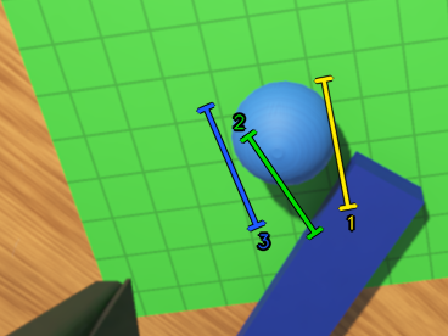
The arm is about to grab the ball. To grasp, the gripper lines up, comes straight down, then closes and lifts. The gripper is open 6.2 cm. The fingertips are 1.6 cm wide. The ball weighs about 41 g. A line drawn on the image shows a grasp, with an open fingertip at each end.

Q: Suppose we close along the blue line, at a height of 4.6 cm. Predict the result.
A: The fingers miss it, and close on air.
